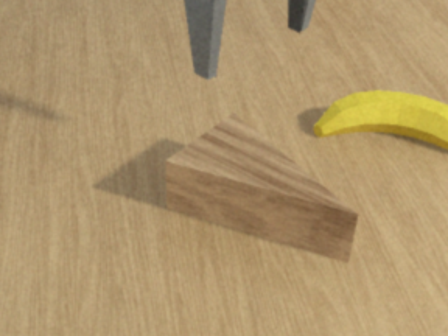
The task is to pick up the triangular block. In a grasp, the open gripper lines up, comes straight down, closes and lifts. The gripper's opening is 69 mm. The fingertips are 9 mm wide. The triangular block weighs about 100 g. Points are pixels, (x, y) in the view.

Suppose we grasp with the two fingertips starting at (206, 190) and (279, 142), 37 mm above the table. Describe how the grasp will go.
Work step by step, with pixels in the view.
Way in: clear.
The fingers overlap it by 4 mm from their tips.
Width at the pads: 49 mm
Once gripped, the pads press on it about 15° from head-on.
Weight: about 100 g
Center of mass: (247, 183), 1 mm horizontally from the middle of where it's gripped
The pads can hold that.
Answer: It's held firmly, and lifts cleanly.
